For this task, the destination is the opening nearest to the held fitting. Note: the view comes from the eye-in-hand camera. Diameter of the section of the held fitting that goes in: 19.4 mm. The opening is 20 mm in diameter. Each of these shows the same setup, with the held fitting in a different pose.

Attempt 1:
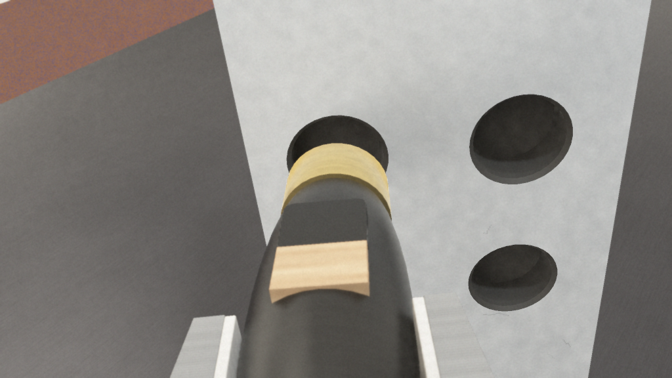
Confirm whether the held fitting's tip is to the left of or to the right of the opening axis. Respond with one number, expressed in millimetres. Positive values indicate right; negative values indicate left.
-0.3
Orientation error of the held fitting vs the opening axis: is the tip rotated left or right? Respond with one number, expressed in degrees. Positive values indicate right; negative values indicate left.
3
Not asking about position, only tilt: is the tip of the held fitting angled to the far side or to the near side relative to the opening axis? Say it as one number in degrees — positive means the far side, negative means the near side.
5
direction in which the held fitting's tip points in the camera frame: [0.02, -0.49, 0.87]

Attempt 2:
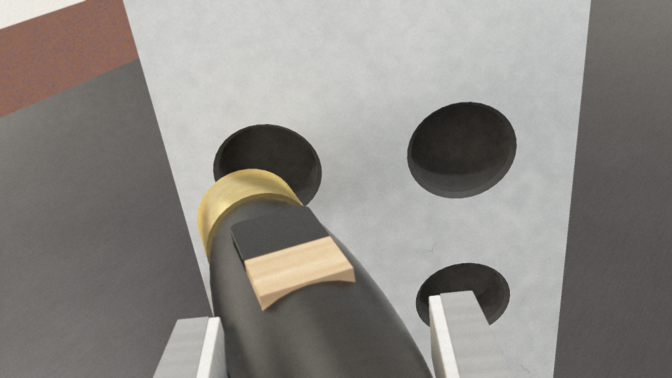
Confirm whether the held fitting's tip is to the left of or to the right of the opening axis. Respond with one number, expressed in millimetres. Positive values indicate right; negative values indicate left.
-2.7
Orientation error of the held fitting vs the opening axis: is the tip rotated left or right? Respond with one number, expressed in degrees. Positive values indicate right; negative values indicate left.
-16
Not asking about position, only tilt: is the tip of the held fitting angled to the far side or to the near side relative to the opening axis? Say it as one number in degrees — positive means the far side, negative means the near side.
12
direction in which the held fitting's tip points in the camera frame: [-0.33, -0.37, 0.87]

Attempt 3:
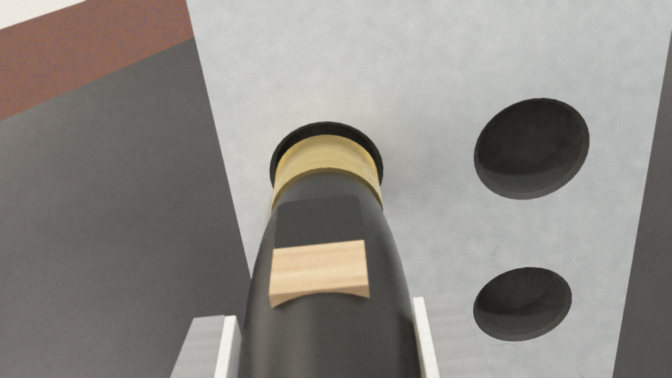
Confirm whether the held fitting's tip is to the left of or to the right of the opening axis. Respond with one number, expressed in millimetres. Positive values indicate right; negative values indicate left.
0.0
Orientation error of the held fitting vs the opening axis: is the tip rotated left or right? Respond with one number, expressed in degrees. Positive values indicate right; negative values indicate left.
0
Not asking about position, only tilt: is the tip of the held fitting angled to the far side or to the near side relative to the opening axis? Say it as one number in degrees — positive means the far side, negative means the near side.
0
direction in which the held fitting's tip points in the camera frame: [-0.03, -0.53, 0.85]

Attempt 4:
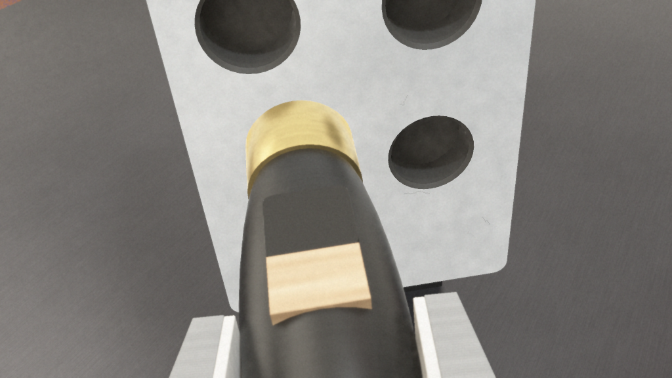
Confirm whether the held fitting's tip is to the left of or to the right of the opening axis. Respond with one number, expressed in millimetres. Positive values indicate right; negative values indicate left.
7.1
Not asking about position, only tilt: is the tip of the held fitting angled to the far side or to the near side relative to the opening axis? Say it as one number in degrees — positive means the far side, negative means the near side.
-6
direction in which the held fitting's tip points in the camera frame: [-0.13, -0.67, 0.73]

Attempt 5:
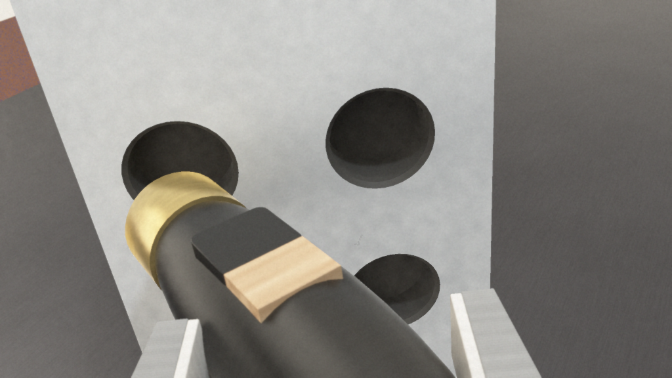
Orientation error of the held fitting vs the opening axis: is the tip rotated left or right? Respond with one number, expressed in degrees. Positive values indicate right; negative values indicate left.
-25
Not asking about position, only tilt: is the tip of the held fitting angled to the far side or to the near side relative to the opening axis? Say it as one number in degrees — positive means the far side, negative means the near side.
11
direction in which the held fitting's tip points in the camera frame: [-0.58, -0.36, 0.74]
